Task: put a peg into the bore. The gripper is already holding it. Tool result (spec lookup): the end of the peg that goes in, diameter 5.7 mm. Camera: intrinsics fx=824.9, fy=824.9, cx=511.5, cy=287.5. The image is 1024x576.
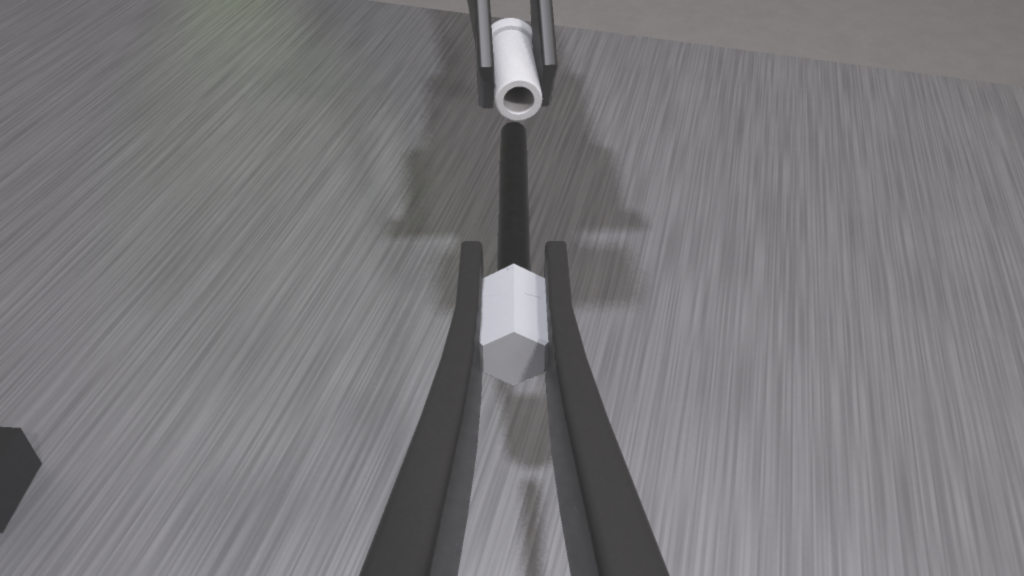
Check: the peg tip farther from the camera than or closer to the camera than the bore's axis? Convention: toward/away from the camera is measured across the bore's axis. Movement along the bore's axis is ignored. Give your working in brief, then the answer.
Leading end at (513, 132), bore at (518, 100)
Gap along the axis ≈ 4.8 mm
Pushed straight in, it lands at (511, 121)
Its miss has a component of 19.2 px farther from the camera
Scale that way ≈ 4.06 px/mm
Offset = 19.2 / 4.06 = 4.7 mm
So: farther

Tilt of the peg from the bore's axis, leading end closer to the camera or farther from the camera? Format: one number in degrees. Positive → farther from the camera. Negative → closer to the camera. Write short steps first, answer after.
If it were straight, the peg would be seen about 31° from end-on
It's seen about 26° from end-on
Its rear end leans 31 - 26 = 5° closer to the camera, so its leading end points farther from the camera
So: +5

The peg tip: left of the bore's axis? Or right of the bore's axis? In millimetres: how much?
left, 2.2 mm

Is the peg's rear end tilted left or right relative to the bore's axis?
left
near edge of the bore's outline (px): (516, 86)
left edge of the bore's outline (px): (503, 103)
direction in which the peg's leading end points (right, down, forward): [0.00, -0.59, 0.81]
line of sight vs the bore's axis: 29 degrees
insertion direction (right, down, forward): [-0.08, -0.66, 0.75]
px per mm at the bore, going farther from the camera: 4.1
